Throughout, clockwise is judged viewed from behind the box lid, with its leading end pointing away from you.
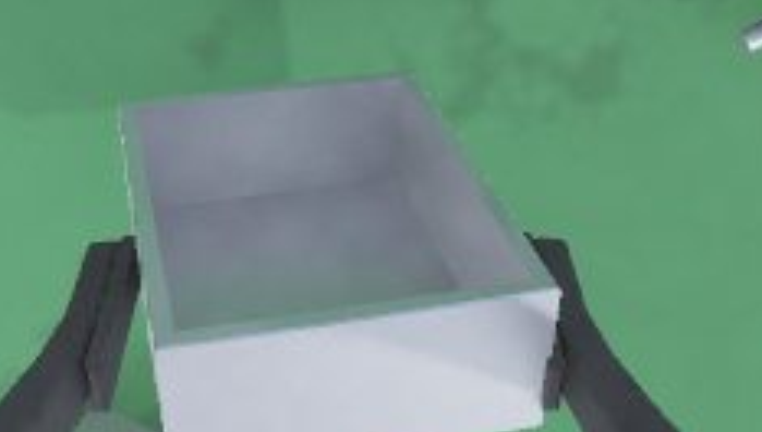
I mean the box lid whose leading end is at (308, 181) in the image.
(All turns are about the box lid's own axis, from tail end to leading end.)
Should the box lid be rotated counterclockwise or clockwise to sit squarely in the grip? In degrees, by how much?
counterclockwise, 13 deg
